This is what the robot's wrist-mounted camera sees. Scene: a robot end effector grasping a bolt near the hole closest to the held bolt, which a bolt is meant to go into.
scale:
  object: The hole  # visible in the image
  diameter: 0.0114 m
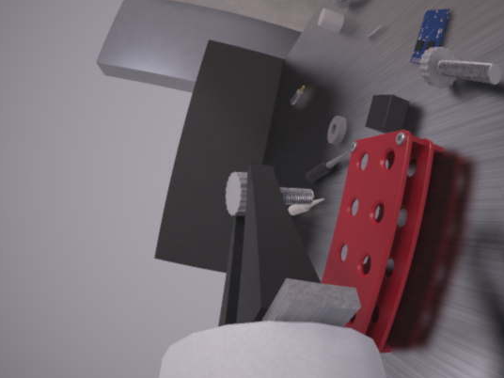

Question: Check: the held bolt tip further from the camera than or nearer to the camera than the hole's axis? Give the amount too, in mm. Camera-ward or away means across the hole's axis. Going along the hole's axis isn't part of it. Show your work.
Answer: Tip at [309, 196], hole at [352, 207]
Gap along the axis ≈ 29.6 mm
Pushed straight in, it lands at [350, 206]
Its miss has a component of 1.8 px further from the camera
Scale that way ≈ 0.71 px/mm
Offset = 1.8 / 0.71 = 2.5 mm
Answer: Further, 2.5 mm
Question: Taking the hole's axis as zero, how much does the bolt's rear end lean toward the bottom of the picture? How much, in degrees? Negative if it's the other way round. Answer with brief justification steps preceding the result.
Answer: Tip at [309, 196]
50 mm back along its center line: [233, 193]
If it were straight, that would be at [230, 179]
The difference has a component of 13.0 px toward the bottom of the picture
At about 1.77 px/mm, that's 13.0 / 1.77 = 7.3 mm
Its rear end leans asin(7.3 / 50) = 8° that way, so its tip points toward the top of the picture
Answer: 8
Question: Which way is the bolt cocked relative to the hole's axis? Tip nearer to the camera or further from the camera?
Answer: Further
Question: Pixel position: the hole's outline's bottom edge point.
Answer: [350, 215]
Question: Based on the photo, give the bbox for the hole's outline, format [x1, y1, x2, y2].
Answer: [348, 198, 357, 215]
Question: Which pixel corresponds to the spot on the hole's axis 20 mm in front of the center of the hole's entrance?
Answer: [324, 201]
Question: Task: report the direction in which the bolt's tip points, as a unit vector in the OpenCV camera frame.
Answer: [0.90, 0.06, 0.42]
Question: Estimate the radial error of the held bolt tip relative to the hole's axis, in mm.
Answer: 2.6 mm
